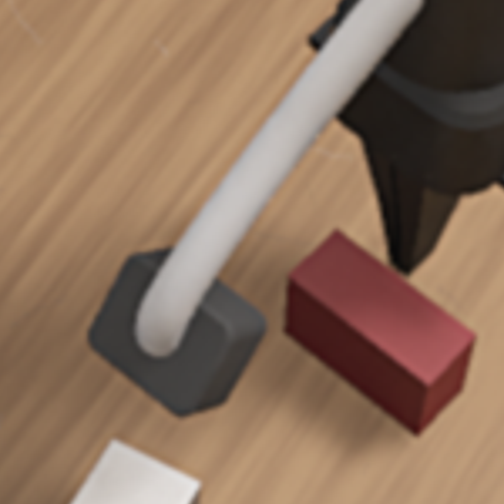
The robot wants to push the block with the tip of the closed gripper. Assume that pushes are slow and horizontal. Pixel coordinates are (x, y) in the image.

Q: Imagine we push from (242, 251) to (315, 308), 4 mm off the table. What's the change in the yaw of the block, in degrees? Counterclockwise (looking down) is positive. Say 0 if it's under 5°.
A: 0

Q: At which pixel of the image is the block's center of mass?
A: (377, 333)
